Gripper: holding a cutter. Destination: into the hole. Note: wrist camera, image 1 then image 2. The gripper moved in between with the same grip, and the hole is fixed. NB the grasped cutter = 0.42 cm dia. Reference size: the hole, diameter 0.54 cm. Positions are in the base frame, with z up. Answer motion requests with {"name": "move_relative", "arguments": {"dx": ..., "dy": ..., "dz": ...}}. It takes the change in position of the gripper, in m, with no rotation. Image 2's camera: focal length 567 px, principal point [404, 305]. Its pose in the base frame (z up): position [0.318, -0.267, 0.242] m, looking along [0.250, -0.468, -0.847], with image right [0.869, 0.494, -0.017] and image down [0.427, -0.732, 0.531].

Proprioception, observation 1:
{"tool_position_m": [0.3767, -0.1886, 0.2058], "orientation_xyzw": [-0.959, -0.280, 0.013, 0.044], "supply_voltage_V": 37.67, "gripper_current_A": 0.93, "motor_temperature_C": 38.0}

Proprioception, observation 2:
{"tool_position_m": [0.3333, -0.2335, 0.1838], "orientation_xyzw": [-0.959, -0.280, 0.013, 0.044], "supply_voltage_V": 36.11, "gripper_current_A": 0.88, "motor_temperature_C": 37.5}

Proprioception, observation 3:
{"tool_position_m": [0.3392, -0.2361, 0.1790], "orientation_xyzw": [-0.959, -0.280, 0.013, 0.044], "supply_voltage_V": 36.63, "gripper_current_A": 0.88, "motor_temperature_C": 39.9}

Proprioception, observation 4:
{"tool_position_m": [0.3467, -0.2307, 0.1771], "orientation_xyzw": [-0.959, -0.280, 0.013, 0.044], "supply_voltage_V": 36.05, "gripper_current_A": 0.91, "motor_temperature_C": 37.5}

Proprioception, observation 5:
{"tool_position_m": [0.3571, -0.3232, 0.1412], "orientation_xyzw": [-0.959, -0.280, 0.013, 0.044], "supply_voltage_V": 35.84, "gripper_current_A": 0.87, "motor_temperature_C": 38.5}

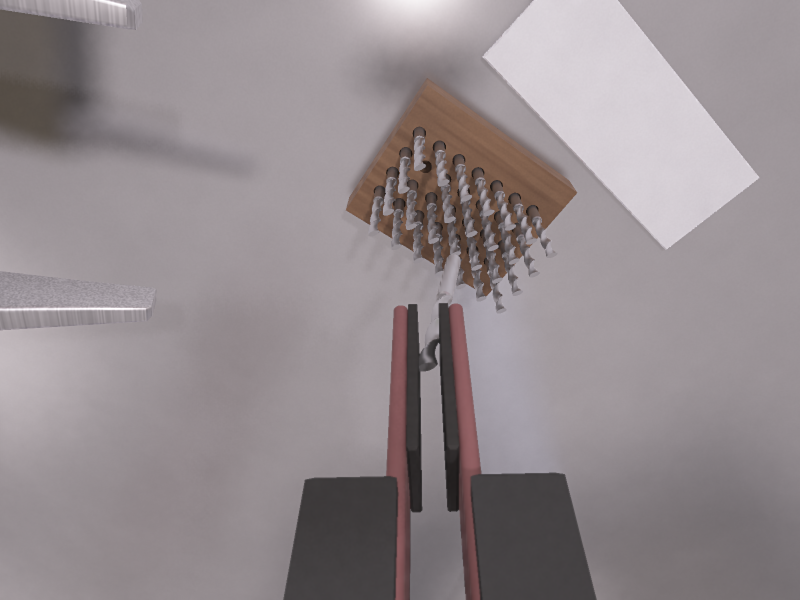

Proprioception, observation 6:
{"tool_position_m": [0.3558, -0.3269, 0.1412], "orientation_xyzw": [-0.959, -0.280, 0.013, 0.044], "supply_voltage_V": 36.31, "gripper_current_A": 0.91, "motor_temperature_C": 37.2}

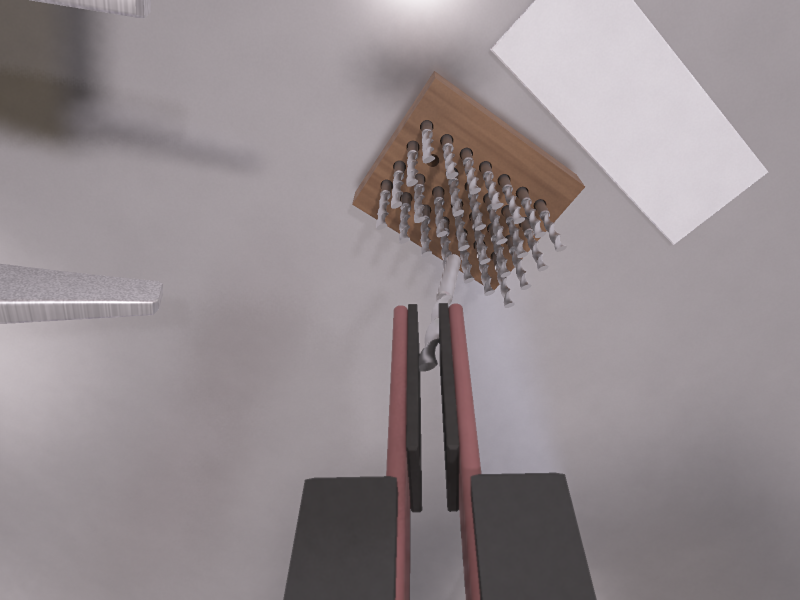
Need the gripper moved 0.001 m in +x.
{"name": "move_relative", "arguments": {"dx": 0.0010, "dy": 0.0000, "dz": 0.0000}}

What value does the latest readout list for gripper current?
0.91 A
